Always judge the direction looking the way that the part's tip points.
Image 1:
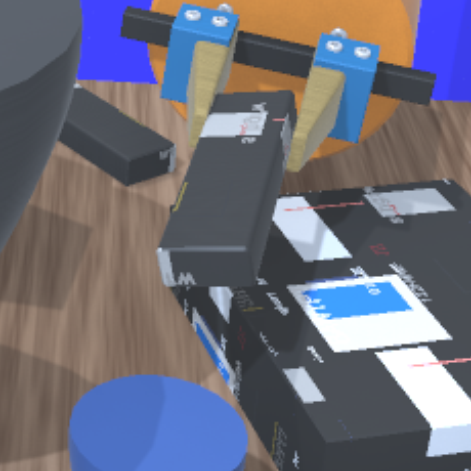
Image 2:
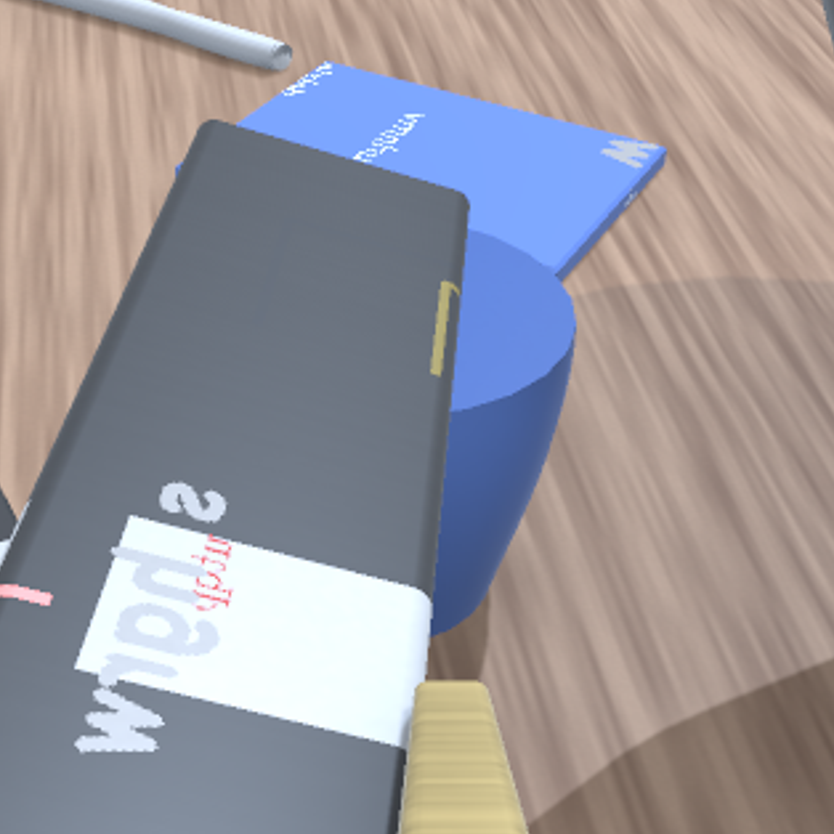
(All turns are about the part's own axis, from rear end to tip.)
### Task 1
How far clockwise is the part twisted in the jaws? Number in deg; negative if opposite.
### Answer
18
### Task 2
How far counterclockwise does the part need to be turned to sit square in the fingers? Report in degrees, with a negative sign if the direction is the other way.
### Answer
18
